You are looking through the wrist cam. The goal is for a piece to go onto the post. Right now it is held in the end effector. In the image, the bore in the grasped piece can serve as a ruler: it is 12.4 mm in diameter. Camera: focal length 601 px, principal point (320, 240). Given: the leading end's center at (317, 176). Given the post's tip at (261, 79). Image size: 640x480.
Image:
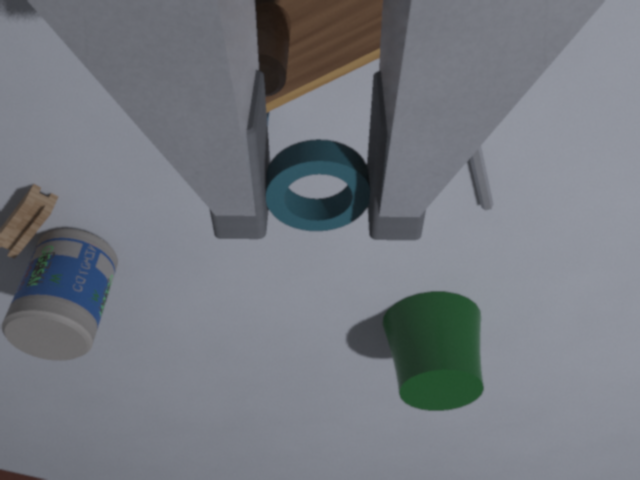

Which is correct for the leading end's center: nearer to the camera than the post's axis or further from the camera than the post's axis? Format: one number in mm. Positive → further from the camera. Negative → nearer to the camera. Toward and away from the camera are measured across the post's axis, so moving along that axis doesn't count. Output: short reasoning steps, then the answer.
Leading end at (317, 176), post at (261, 79)
Gap along the axis ≈ 32.2 mm
Pushed straight on, it lands at (319, 80)
Its miss has a component of 5.5 px nearer to the camera
Scale that way ≈ 3.92 px/mm
Offset = 5.5 / 3.92 = 1.4 mm
Final answer: -1.4
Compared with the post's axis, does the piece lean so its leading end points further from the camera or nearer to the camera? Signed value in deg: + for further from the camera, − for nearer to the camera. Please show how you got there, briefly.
If it were straight, the piece would be seen about 41° from end-on
It's seen about 46° from end-on
Its back end leans 46 - 41 = 5° further from the camera, so its leading end points nearer to the camera
Final answer: -5
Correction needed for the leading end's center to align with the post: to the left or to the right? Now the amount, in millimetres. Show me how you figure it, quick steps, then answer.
Leading end at (317, 176), post at (261, 79)
Gap along the axis ≈ 32.2 mm
Pushed straight on, it lands at (319, 80)
Its miss has a component of 57.8 px to the right
Scale that way ≈ 4.51 px/mm
Offset = 57.8 / 4.51 = 12.8 mm
Final answer: 12.8 mm left
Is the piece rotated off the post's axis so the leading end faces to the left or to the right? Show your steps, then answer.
Leading end at (317, 176)
10 mm back along its center line: (319, 217)
If it were straight, that would be at (316, 213)
The difference has a component of 3.2 px to the right
At about 5.71 px/mm, that's 3.2 / 5.71 = 0.6 mm
Its back end leans asin(0.6 / 10) = 3° that way, so its leading end points to the left
Final answer: left
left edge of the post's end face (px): (243, 78)
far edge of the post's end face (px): (260, 94)
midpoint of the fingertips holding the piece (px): (318, 206)
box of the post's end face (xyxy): [243, 64, 279, 94]
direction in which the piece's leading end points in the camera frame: [-0.04, -0.79, 0.61]
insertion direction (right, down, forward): [0.01, -0.73, 0.68]
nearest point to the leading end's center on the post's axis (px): (248, 175)
